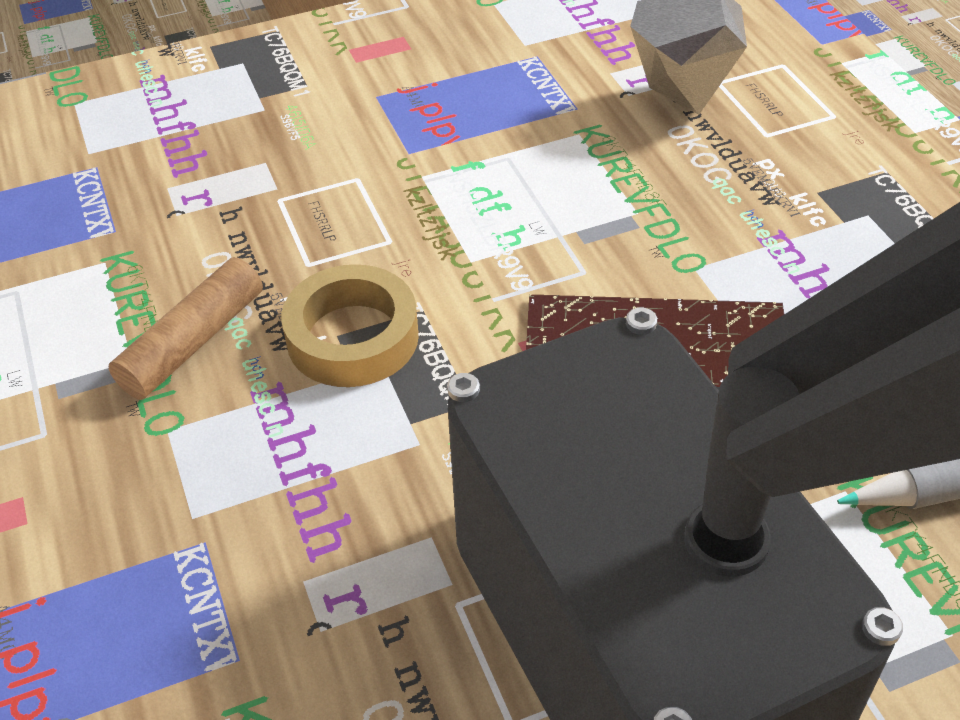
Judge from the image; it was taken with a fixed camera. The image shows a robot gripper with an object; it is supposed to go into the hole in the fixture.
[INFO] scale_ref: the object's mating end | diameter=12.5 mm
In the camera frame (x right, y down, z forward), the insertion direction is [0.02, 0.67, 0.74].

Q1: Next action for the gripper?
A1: It's lined up and straight, so slide it straight in.
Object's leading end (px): (731, 514)
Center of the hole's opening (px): (728, 532)
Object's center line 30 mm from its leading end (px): (756, 411)
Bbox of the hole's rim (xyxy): [692, 503, 764, 562]
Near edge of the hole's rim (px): (721, 561)
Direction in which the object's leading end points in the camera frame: [0.02, 0.67, 0.74]
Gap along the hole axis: 5.8 mm
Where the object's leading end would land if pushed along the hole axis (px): (727, 532)
